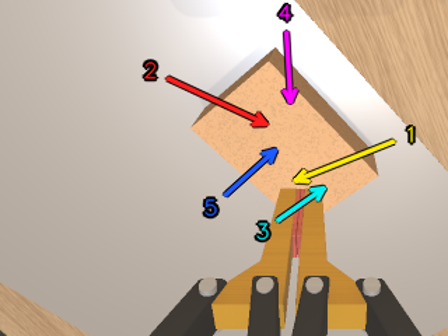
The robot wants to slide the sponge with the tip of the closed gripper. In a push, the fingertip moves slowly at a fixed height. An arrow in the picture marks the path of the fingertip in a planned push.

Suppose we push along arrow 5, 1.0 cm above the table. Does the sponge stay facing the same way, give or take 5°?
Yes
